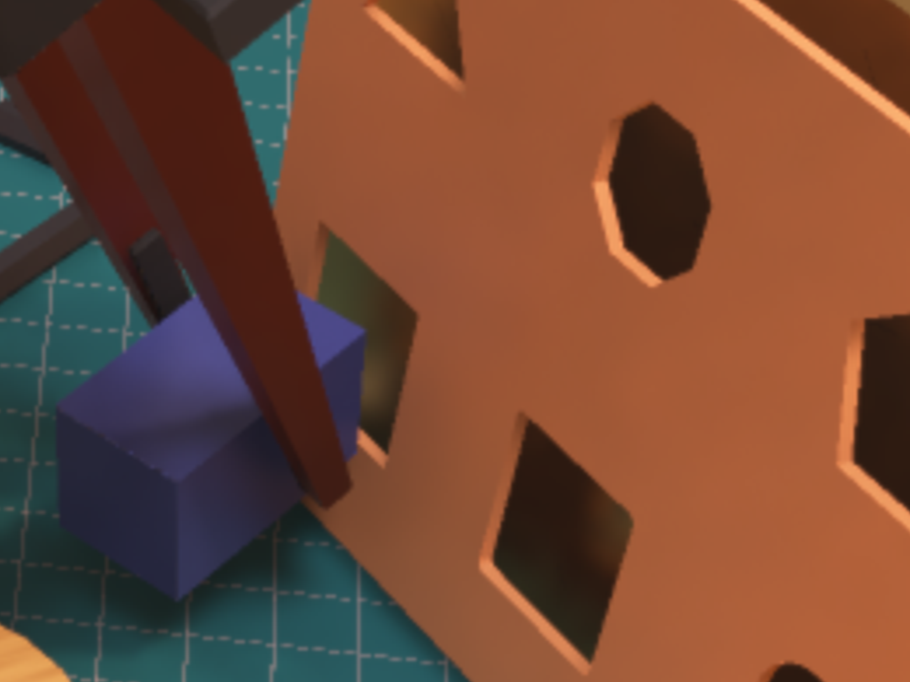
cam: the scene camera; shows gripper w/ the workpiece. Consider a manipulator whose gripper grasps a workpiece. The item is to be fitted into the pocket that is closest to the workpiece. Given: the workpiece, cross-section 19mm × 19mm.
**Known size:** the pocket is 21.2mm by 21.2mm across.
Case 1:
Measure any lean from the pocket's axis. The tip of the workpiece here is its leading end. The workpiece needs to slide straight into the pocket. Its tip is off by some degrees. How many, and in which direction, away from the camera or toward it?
7 degrees, away from the camera.

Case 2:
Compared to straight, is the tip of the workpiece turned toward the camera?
No

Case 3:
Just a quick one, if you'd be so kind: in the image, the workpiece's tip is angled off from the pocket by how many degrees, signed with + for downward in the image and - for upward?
-20°

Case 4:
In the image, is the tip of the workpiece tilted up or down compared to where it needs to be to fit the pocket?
up

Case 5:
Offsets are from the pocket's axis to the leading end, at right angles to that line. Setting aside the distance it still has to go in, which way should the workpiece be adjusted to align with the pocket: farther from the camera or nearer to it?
Nearer
